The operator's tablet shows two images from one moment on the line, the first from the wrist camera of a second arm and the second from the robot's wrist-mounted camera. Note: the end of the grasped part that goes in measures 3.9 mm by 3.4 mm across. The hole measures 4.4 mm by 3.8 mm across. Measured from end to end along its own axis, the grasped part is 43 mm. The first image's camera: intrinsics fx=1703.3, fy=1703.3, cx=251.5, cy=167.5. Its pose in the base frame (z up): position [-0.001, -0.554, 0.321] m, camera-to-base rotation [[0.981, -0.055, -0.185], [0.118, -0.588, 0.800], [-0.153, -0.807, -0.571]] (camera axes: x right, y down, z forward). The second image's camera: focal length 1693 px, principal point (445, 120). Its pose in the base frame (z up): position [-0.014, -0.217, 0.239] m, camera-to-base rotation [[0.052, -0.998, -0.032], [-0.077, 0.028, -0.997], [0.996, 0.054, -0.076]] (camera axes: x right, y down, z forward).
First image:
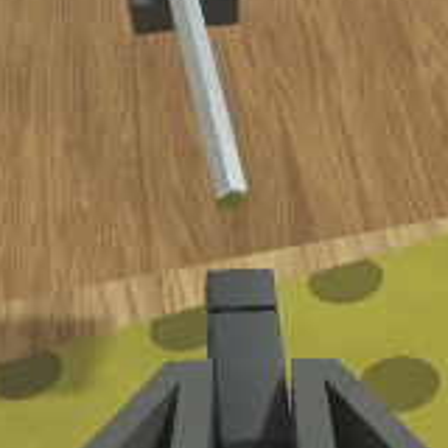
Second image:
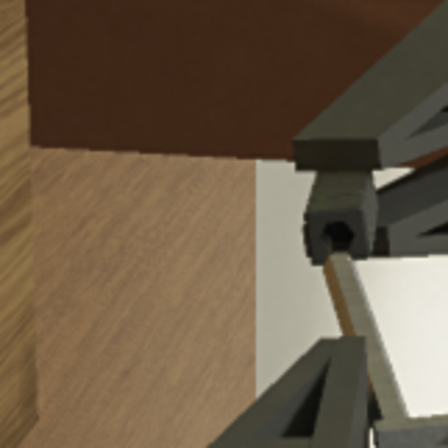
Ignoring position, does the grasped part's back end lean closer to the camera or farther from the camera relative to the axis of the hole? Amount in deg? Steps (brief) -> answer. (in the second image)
Tip at (338, 266)
30 mm back along its center line: (378, 386)
If it were straight, that would be at (320, 359)
The difference has a component of 17.8 px farther from the camera
At about 9.81 px/mm, that's 17.8 / 9.81 = 1.8 mm
Its back end leans asin(1.8 / 30) = 3° that way, so its tip points closer to the camera
=> Farther, 3 deg
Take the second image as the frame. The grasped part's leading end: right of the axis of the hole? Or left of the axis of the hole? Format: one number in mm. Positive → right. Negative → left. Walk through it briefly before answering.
Tip at (338, 266), hole at (337, 236)
Gap along the axis ≈ 13.4 mm
Pushed straight in, it lands at (345, 234)
Its miss has a component of 7.2 px right
Scale that way ≈ 8.23 px/mm
Offset = 7.2 / 8.23 = 0.9 mm
=> 0.9
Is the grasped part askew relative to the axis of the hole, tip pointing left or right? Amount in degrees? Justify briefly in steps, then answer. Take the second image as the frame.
Tip at (338, 266)
30 mm back along its center line: (378, 386)
If it were straight, that would be at (320, 359)
The difference has a component of 62.5 px right
At about 10.31 px/mm, that's 62.5 / 10.31 = 6.1 mm
Its back end leans asin(6.1 / 30) = 12° that way, so its tip points left
=> Left, 12 deg
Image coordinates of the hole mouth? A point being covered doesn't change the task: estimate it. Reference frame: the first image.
(238, 293)
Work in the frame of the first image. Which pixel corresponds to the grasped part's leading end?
(232, 200)
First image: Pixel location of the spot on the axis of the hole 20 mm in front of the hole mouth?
(226, 169)
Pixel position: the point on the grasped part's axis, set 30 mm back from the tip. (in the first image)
(185, 9)
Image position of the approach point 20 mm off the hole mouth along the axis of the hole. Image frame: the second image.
(326, 287)
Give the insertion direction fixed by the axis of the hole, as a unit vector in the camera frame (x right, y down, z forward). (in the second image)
[0.00, -0.21, 0.98]
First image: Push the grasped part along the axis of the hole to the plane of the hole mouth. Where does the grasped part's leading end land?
(240, 286)
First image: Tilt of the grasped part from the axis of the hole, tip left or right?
Right
